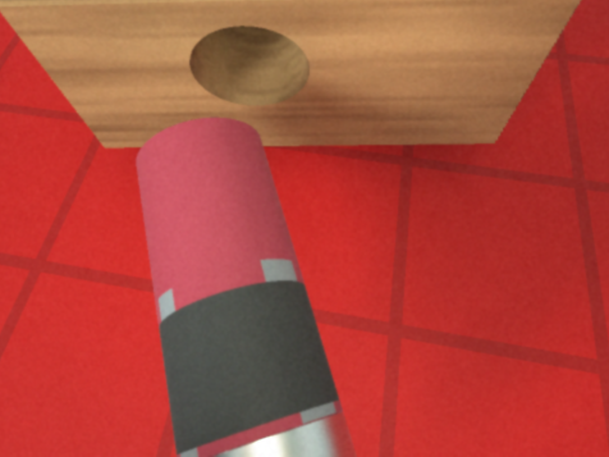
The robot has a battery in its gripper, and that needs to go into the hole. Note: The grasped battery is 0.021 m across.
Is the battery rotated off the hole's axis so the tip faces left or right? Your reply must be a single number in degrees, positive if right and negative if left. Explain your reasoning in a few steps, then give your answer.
Tip at (200, 153)
30 mm back along its center line: (240, 333)
If it were straight, that would be at (174, 342)
The difference has a component of 64.9 px right
At about 7.36 px/mm, that's 64.9 / 7.36 = 8.8 mm
Its tail end leans asin(8.8 / 30) = 17° that way, so its tip points left
=> -17
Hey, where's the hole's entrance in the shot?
(250, 70)
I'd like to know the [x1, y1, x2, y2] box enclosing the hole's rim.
[189, 26, 309, 105]
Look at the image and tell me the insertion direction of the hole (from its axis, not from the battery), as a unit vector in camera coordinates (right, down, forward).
[0.02, -0.86, 0.51]
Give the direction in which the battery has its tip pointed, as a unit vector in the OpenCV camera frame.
[-0.28, -0.83, 0.49]
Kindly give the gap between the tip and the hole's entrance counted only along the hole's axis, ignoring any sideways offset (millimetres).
17.7 mm
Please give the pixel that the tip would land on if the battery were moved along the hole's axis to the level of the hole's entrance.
(212, 72)
